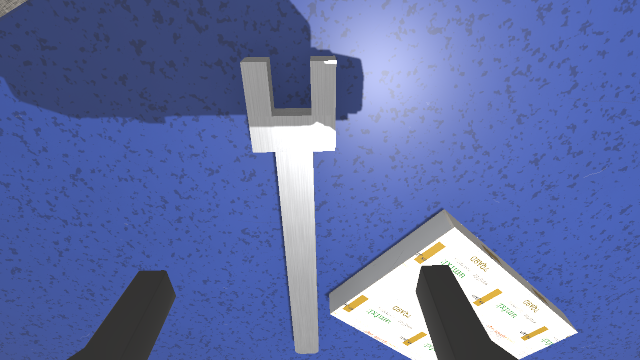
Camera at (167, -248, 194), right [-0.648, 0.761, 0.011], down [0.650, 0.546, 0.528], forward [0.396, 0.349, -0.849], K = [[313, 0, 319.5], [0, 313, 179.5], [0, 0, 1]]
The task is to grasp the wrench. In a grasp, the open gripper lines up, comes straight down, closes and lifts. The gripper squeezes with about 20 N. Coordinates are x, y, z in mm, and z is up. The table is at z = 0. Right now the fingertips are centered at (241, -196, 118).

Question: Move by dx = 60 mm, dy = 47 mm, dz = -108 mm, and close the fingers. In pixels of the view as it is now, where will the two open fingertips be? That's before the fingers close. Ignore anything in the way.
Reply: (245, 237) and (358, 235)

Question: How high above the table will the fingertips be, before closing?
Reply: 10 mm

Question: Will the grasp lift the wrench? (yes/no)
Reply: yes

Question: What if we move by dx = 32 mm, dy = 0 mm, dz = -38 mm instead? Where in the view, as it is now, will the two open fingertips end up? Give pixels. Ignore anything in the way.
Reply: (171, 256) and (348, 252)

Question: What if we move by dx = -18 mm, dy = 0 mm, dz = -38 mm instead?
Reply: (224, 192) and (425, 188)

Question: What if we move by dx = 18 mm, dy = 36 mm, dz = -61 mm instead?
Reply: (255, 242) and (405, 240)
